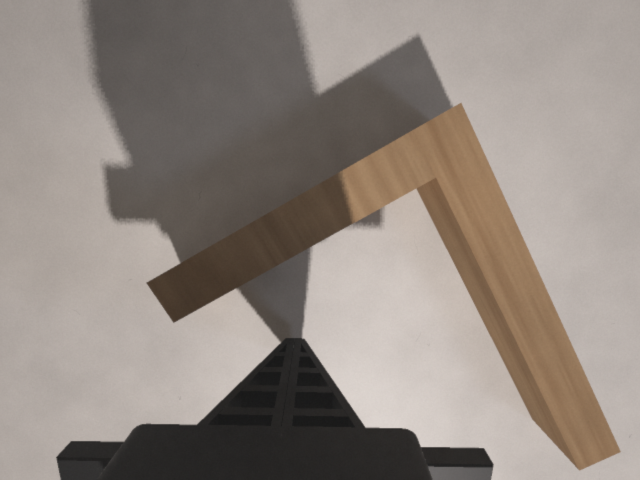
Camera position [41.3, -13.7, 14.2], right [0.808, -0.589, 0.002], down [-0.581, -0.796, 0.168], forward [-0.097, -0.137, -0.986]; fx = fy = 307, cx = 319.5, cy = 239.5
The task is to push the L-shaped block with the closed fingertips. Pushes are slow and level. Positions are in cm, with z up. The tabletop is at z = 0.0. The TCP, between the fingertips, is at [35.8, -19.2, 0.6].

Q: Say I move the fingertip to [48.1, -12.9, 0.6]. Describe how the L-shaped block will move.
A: It slides, and turns clockwise by about 35° (seen from above).

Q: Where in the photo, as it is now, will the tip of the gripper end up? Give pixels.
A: [441, 73]

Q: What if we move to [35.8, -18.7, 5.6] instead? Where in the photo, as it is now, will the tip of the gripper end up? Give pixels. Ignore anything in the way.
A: [273, 423]

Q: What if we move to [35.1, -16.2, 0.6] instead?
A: [244, 312]
